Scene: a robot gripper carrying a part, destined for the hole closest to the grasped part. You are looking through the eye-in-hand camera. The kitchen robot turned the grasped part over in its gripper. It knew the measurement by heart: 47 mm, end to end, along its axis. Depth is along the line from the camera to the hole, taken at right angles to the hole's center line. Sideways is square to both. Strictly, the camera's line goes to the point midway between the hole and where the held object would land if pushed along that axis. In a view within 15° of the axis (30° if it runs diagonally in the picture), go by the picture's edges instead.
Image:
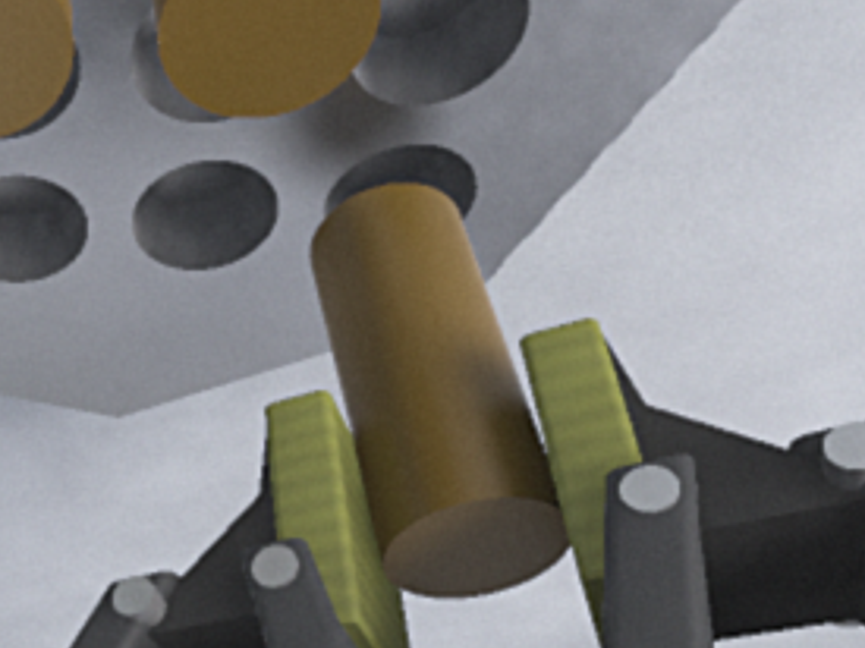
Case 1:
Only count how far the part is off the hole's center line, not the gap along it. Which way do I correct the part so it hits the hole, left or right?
right

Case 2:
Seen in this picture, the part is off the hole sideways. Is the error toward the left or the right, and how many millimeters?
Toward the left, 2.9 mm

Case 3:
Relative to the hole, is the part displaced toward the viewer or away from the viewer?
Toward the viewer

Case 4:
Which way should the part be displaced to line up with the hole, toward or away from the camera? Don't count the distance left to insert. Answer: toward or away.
away

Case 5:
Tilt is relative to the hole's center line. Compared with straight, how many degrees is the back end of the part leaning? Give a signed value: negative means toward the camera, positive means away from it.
-2°

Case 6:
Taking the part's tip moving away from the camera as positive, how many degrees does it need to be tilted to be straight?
-2°

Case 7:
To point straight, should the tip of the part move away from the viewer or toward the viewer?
toward
